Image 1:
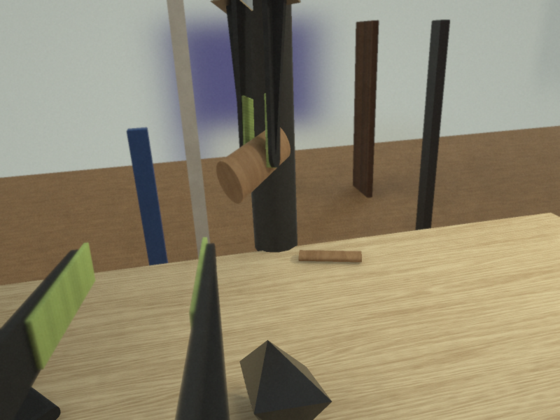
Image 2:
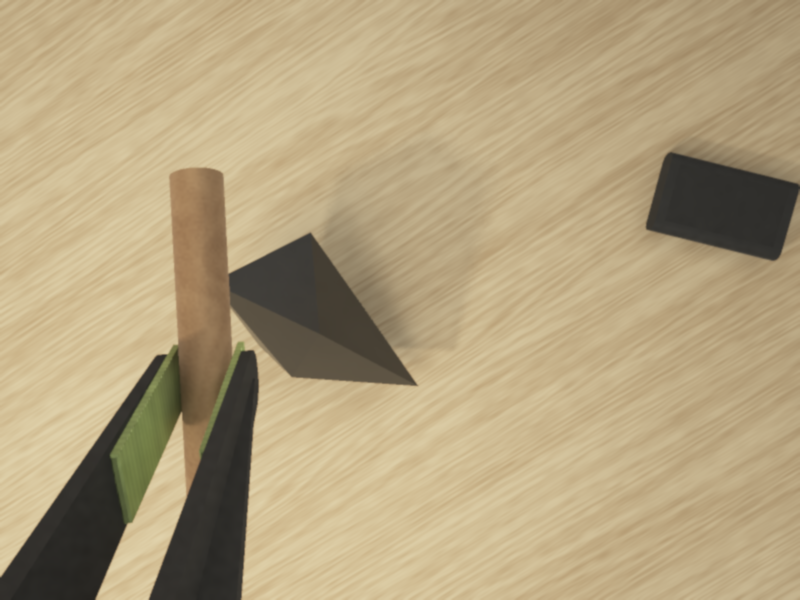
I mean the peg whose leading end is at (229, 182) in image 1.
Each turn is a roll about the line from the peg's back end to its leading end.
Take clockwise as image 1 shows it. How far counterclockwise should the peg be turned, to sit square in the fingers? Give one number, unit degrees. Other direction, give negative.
-17
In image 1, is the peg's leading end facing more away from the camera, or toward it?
toward
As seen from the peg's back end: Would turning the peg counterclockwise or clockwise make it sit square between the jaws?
counterclockwise
